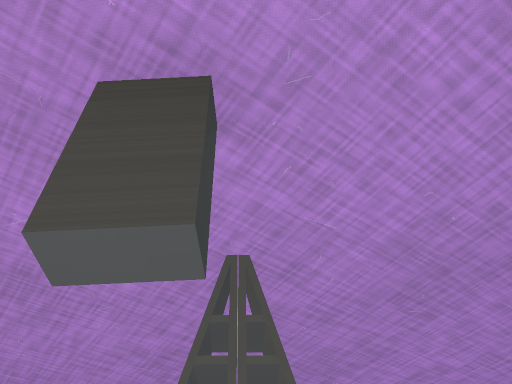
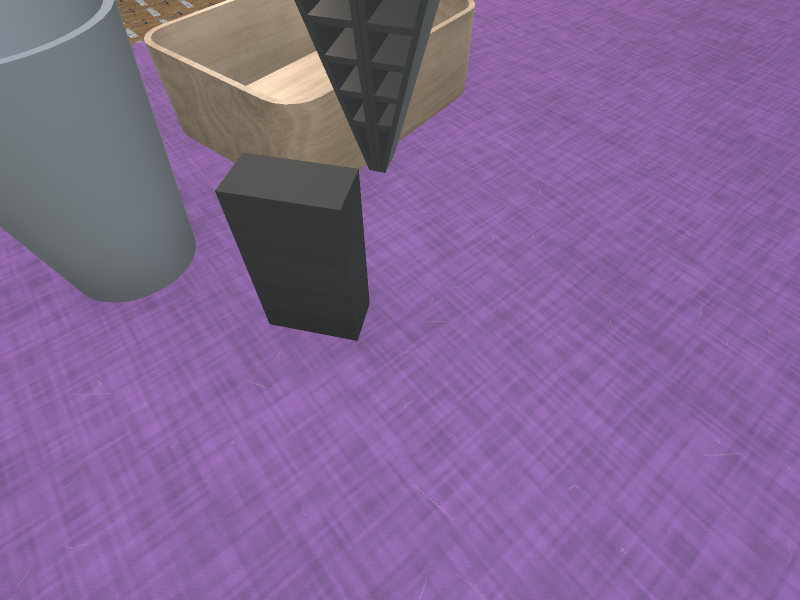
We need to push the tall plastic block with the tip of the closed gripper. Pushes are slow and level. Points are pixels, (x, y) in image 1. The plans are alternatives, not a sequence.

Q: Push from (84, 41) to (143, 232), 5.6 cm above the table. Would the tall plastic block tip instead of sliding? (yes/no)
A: yes

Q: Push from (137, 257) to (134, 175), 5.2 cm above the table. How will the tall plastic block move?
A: It starts to tip over.
